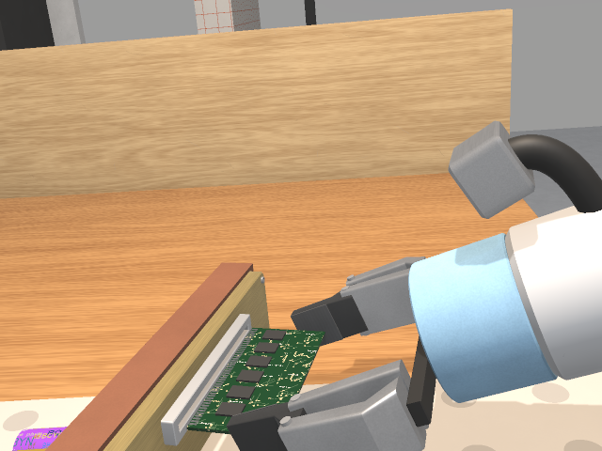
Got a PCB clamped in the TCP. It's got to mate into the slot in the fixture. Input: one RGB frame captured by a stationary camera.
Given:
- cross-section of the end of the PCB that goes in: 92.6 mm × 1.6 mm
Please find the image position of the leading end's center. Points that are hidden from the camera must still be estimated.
(223, 372)

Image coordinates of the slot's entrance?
(218, 371)

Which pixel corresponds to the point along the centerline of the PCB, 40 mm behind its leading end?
(298, 377)

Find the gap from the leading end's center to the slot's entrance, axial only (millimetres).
2.9 mm

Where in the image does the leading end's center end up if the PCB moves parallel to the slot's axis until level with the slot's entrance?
(218, 371)
